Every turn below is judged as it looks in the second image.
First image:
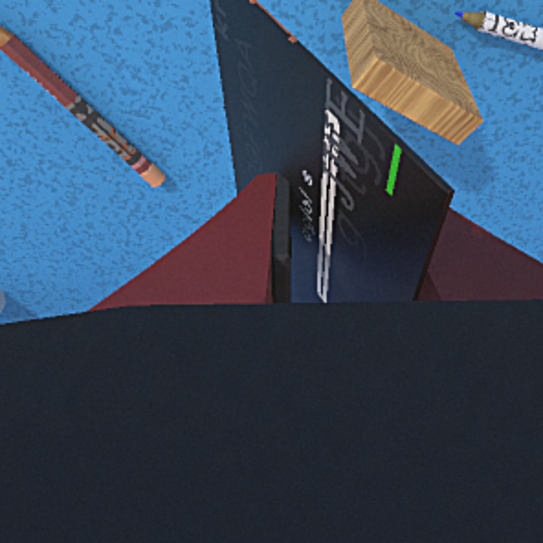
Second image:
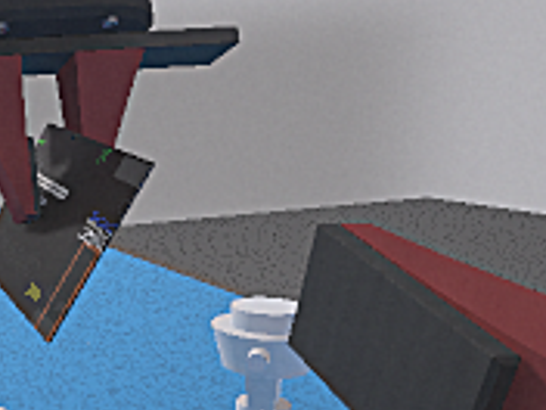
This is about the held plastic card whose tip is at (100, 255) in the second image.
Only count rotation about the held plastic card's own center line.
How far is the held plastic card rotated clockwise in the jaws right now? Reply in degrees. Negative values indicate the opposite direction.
+29.8
